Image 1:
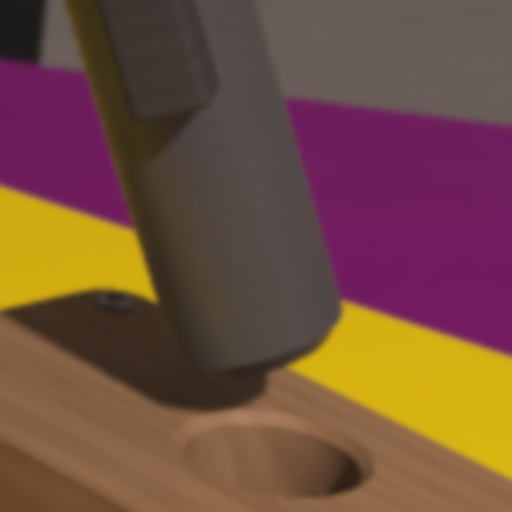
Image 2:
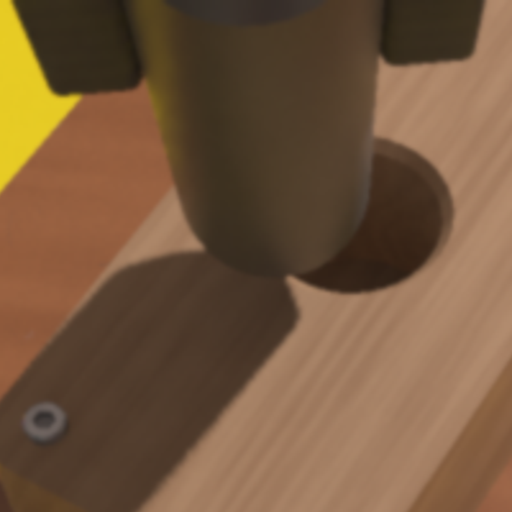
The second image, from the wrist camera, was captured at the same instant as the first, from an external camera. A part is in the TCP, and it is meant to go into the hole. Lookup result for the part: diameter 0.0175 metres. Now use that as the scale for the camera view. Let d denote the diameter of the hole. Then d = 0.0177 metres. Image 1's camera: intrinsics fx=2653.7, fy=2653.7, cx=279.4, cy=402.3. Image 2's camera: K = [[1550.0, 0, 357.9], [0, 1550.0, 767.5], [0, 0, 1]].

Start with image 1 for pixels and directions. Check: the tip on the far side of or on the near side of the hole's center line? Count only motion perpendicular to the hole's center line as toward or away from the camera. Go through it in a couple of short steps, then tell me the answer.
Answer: Image 1: tip at x=263, y=351, hole at x=273, y=452
Image 2: tip at x=274, y=188, hole at x=351, y=213
Let g be the gap along the axis, d the offset away from image 1's camera, and s the offset to the right in image 1
s ≈ -2.4 mm
In image 1 it looks 9.8 mm out along the axis: 0.91 g + 0.41 d = 9.8
In image 2 it looks -7.1 mm across the axis (right is positive): -0.99 d - 0.14 s = -7.1
Solving: g = 7.4 mm, d = 7.5 mm
So: far side
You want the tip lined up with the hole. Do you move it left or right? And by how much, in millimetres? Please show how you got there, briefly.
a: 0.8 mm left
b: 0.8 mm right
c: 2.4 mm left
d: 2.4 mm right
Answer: Tip at x=263, y=351, hole at x=273, y=452
Gap along the axis ≈ 7.4 mm
Pushed straight in, it lands at x=253, y=418
Its miss has a component of 24.7 px left
Scale that way ≈ 10.11 px/mm
Offset = 24.7 / 10.11 = 2.4 mm
So: d
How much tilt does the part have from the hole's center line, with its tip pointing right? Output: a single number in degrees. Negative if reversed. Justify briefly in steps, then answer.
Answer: Tip at x=263, y=351
20 mm back along its center line: x=208, y=162
If it were straight, that would be at x=292, y=160
The difference has a component of 83.3 px left
At about 10.37 px/mm, that's 83.3 / 10.37 = 8.0 mm
Its back end leans asin(8.0 / 20) = 24° that way, so its tip points right
So: 24
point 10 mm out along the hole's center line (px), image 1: x=288, y=358
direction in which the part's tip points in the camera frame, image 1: [0.27, 0.90, 0.33]
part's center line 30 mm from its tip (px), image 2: x=259, y=44
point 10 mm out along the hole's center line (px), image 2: x=349, y=135
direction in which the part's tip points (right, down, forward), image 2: [-0.02, -0.02, 1.00]
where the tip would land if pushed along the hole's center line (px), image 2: x=279, y=244
